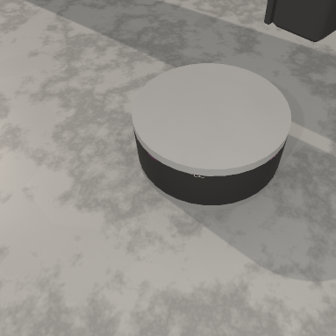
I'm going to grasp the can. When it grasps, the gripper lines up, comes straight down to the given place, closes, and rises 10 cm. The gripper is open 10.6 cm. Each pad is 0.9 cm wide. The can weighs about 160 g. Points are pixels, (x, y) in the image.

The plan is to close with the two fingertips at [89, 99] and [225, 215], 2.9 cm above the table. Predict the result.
It slips out as the fingers close.
